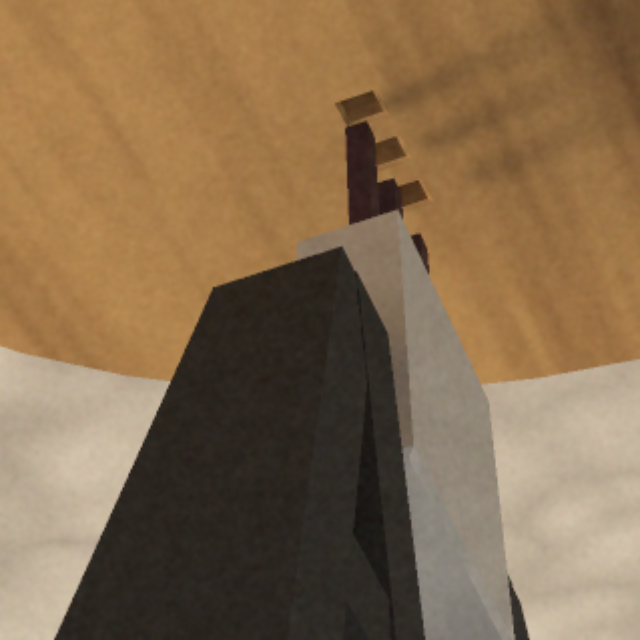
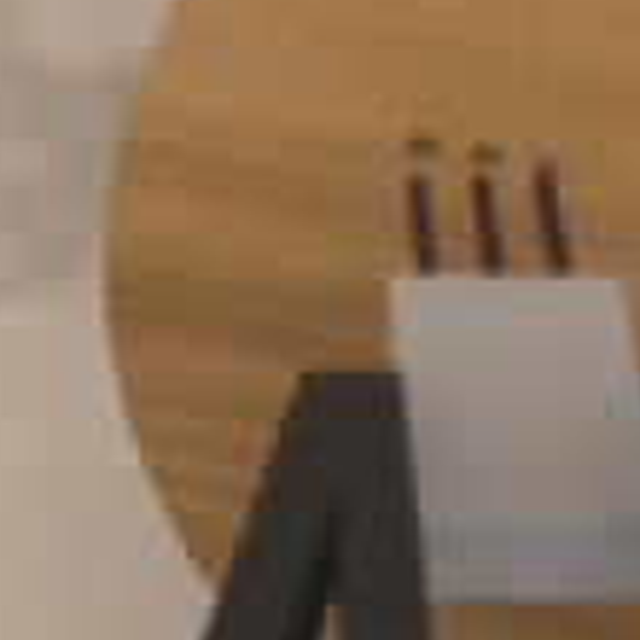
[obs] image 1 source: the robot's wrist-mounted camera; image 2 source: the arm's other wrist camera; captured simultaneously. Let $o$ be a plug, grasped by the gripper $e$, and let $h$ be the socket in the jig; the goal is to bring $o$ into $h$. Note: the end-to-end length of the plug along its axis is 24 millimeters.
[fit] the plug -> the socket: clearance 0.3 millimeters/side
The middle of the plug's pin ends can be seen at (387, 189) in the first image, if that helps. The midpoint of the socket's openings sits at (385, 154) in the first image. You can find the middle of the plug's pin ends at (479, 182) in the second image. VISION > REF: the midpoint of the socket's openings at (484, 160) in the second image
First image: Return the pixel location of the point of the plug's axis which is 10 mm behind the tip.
(395, 330)
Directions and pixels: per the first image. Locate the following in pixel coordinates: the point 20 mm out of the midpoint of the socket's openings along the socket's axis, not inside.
(453, 520)
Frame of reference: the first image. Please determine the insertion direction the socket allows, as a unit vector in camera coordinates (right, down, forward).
[-0.15, -0.72, 0.67]
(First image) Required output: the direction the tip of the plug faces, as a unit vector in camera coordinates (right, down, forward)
[-0.05, -0.56, 0.83]
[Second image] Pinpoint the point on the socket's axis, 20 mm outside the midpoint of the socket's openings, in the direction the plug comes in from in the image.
(431, 451)
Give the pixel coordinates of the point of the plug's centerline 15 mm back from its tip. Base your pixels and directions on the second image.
(517, 400)
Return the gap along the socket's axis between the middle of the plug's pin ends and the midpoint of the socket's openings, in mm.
2.1
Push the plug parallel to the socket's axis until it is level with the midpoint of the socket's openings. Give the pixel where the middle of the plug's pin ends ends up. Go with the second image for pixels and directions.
(484, 157)
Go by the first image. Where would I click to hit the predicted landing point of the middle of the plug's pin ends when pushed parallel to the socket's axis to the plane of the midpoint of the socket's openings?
(381, 156)
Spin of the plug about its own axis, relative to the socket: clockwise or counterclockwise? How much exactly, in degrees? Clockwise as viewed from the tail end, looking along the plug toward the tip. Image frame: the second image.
1° counterclockwise
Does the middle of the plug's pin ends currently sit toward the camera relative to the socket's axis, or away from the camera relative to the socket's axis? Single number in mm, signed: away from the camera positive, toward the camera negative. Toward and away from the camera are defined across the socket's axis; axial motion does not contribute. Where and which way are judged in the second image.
-0.2
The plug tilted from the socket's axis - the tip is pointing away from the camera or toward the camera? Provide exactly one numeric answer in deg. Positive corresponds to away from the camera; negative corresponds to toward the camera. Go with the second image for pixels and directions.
+3
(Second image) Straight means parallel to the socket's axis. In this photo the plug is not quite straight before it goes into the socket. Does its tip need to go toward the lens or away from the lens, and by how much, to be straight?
Toward the lens, 3°
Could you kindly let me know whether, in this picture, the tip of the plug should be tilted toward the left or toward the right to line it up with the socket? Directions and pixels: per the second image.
The tip should be tilted toward the right.
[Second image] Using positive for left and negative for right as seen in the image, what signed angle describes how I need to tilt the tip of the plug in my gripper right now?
-14°
